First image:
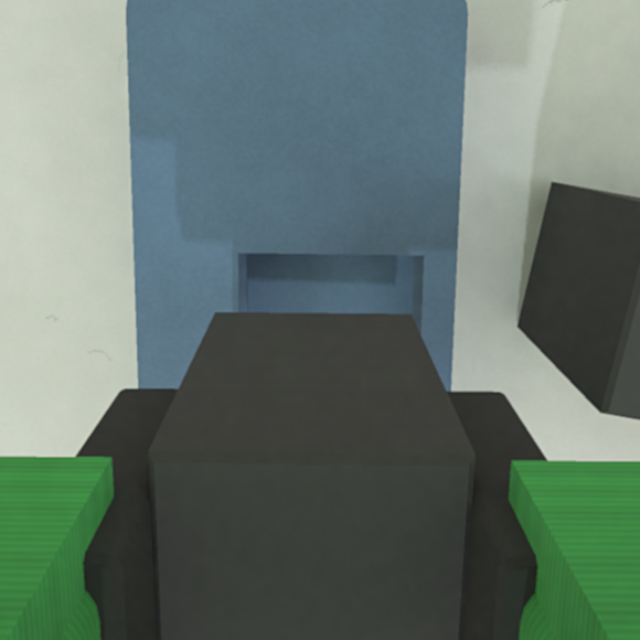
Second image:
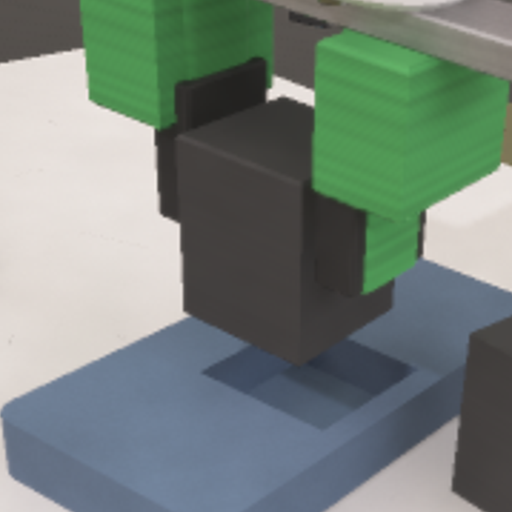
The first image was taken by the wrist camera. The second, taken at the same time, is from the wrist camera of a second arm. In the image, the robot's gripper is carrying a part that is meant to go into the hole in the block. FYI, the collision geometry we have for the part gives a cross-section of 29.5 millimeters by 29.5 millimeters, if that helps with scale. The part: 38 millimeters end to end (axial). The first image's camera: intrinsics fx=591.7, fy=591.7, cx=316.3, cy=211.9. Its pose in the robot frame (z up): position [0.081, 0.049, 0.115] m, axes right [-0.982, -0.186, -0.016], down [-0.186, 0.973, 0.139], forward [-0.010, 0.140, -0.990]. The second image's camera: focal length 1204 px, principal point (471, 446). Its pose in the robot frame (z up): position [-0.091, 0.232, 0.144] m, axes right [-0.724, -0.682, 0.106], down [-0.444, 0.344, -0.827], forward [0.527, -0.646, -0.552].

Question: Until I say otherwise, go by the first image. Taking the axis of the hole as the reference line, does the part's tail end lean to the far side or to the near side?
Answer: far side
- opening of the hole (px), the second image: (311, 370)
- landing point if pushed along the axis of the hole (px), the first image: (314, 365)
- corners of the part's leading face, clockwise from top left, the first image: (220, 314), (405, 316), (399, 483), (223, 481)
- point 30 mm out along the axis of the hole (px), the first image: (330, 427)
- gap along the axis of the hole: 14.2 mm
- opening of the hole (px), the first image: (329, 343)
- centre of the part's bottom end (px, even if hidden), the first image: (312, 401)
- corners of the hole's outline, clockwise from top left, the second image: (199, 372), (301, 318), (419, 369), (322, 431)
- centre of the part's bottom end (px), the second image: (290, 313)

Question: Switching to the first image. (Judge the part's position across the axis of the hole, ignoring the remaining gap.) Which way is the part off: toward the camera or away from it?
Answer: Away from the camera, 4.2 mm.

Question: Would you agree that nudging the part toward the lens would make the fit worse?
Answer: No
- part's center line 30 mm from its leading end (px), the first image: (311, 541)

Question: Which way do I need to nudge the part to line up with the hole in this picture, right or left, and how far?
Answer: Right, 2.7 mm

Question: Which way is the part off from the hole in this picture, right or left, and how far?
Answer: Left, 2.7 mm

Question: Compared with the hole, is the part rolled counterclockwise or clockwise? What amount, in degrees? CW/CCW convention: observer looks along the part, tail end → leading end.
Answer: 0°
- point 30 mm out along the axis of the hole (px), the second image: (316, 239)

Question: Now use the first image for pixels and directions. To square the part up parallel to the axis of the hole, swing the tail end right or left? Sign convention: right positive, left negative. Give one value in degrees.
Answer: -1
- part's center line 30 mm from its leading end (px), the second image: (291, 174)
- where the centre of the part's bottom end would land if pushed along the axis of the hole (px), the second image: (288, 373)
